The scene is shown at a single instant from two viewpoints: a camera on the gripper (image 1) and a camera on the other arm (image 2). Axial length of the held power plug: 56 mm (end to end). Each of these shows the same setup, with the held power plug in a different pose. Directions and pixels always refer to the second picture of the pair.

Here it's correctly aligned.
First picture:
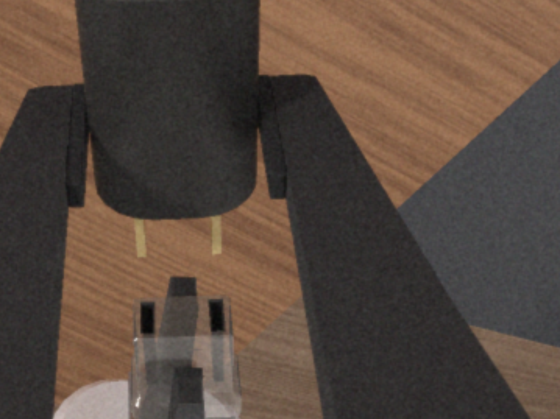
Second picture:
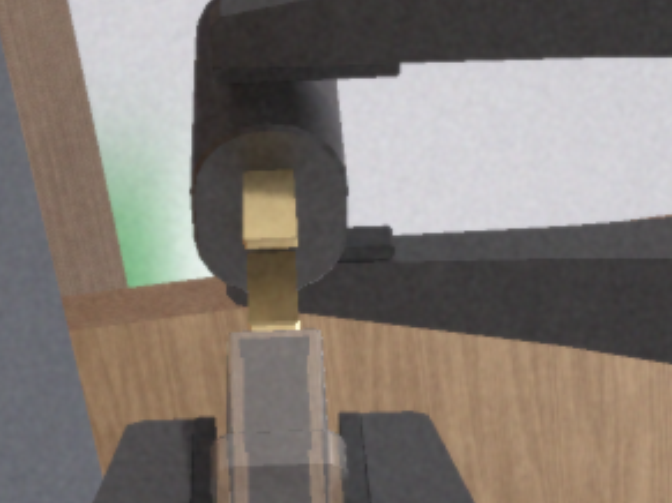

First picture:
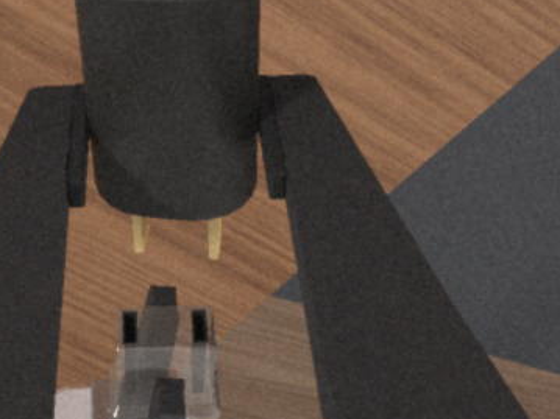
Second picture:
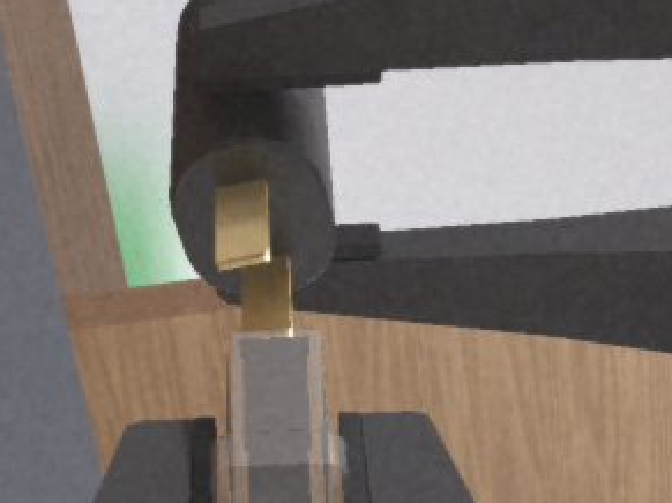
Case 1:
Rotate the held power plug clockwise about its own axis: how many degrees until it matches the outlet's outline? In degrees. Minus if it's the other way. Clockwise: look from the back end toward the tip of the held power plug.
-11.7
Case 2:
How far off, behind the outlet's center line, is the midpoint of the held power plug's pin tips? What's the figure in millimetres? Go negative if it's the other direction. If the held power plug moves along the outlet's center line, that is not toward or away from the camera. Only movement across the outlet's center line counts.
2
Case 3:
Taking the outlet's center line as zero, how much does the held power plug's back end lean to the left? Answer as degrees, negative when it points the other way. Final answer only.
-0.1
